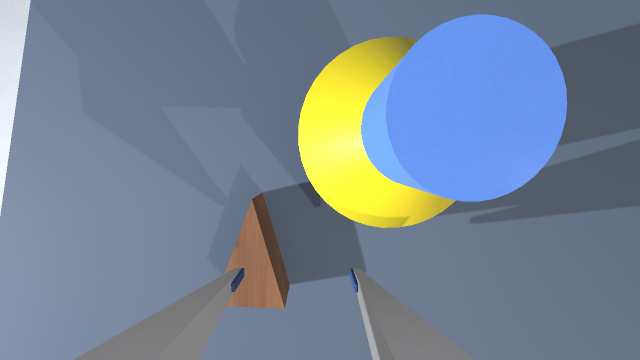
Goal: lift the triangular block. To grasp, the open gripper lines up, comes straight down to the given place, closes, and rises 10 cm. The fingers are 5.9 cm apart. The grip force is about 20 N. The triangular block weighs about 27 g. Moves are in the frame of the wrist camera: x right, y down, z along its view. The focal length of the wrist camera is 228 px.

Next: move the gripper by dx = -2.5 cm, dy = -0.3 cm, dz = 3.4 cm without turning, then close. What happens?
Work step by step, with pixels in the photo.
Open fingertips: (225, 247) and (309, 248)
Their height above the table: 0.8 cm
Way in: clear.
The fingers overlap it by 2.0 cm from their tips.
Width at the pads: 2.5 cm
Once gripped, the pads press on it about 20° from head-on.
Weight: about 27 g
Center of mass: (255, 262), 0.8 cm horizontally from the middle of where it's gripped
The pads can hold that.
Answer: It's held firmly, and lifts cleanly.

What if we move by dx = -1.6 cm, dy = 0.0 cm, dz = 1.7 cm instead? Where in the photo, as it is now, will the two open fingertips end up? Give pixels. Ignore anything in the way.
(228, 261) and (321, 261)

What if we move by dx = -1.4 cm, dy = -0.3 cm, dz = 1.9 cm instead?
(233, 254) and (325, 254)

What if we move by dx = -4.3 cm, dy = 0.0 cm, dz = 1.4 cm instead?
(183, 262) and (277, 262)

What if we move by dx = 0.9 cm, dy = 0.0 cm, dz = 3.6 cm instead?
(274, 251) and (356, 251)

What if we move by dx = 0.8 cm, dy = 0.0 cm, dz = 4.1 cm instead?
(274, 249) and (353, 249)

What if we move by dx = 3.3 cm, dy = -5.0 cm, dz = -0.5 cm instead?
(303, 182) and (411, 183)
